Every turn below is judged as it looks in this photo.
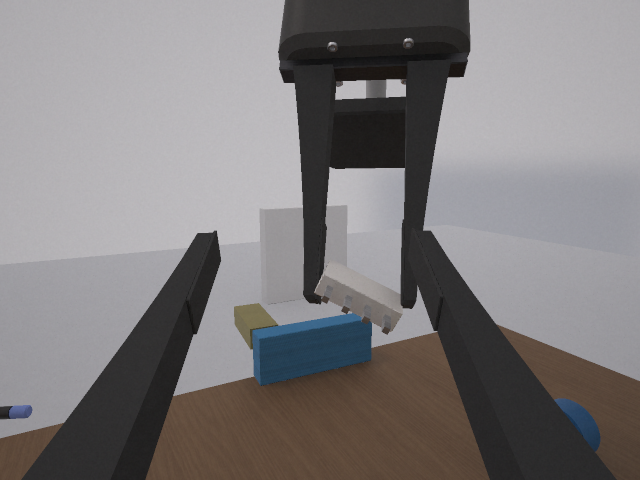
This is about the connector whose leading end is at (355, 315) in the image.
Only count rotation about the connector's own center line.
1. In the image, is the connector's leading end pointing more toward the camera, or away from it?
Toward
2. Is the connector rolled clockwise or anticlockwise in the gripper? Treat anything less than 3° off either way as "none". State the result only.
Clockwise
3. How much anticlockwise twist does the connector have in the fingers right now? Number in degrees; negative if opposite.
-26.4
